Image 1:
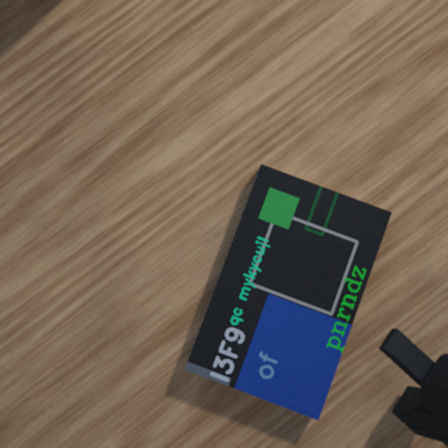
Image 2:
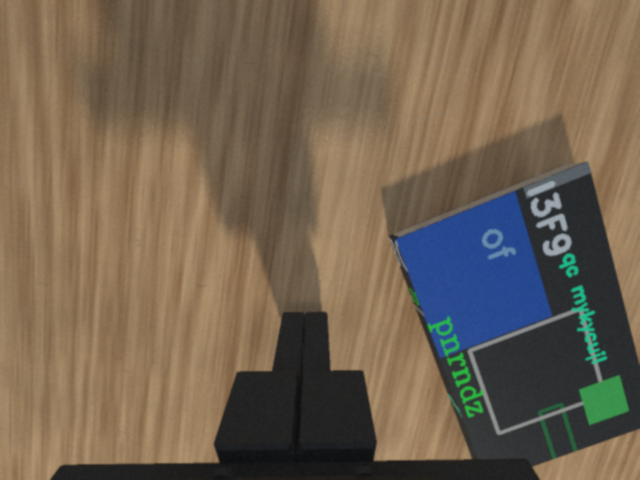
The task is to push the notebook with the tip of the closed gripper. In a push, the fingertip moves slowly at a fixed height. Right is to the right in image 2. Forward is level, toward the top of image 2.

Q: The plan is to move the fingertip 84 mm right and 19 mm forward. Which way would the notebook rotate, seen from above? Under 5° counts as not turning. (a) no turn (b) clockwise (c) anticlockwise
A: b

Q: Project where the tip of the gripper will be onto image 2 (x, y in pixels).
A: (481, 289)

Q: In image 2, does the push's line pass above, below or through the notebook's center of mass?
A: Above it

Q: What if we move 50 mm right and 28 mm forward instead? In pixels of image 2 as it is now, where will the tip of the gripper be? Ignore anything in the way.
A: (412, 271)

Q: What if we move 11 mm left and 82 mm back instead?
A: (285, 473)

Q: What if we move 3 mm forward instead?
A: (305, 322)

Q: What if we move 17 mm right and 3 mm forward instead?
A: (341, 321)
